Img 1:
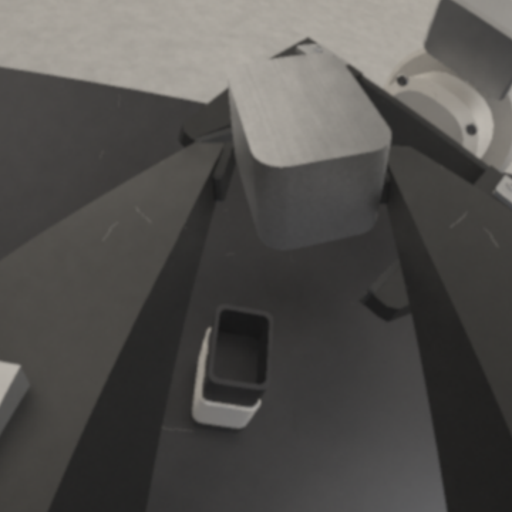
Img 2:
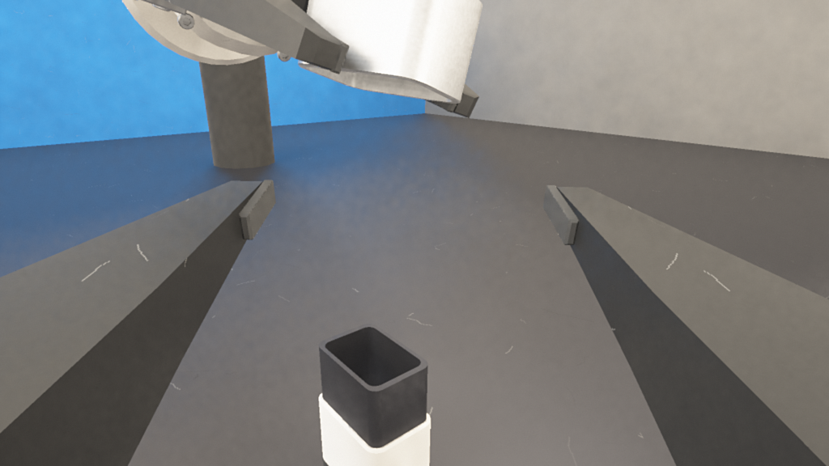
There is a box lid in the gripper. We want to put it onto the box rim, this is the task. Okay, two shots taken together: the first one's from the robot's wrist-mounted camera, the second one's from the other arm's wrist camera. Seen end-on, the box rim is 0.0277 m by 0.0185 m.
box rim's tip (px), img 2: (371, 353)
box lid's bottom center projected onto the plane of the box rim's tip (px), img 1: (237, 336)
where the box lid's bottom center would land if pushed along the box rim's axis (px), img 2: (383, 356)
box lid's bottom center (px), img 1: (301, 183)

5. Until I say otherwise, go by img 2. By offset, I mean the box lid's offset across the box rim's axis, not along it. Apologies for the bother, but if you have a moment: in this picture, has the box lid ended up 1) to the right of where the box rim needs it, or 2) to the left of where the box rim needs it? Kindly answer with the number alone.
1

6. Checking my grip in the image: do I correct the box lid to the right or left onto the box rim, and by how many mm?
Left, 3.2 mm

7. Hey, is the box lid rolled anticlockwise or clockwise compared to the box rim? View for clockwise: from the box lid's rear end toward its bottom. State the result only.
anticlockwise

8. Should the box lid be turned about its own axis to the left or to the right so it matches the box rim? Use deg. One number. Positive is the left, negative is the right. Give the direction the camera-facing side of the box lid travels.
17

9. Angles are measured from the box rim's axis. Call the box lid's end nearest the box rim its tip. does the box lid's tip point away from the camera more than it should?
no

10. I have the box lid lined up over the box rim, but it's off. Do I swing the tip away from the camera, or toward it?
Away from the camera.
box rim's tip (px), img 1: (242, 345)

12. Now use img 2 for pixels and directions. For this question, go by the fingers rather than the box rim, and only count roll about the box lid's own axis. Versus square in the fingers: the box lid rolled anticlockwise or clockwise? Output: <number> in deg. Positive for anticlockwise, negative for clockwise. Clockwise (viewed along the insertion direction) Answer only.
17
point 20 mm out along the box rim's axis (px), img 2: (369, 285)
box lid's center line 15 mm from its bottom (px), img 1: (302, 123)
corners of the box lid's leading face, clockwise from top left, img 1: (231, 144), (329, 127), (384, 229), (264, 256)
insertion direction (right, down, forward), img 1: [-0.30, 0.68, 0.67]

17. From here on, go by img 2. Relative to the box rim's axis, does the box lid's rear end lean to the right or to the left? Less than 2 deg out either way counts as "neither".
right

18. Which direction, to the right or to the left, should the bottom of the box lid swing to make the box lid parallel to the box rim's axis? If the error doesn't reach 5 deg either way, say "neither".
right
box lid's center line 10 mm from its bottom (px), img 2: (389, 37)
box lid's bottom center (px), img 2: (379, 84)
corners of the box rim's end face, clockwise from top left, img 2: (314, 343), (370, 321), (432, 364), (373, 394)

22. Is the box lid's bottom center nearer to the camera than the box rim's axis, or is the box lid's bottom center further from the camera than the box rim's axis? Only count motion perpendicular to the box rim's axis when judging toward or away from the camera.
nearer

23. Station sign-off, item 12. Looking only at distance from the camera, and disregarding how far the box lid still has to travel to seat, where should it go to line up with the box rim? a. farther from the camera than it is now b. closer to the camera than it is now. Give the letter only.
a
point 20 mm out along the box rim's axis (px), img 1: (256, 314)
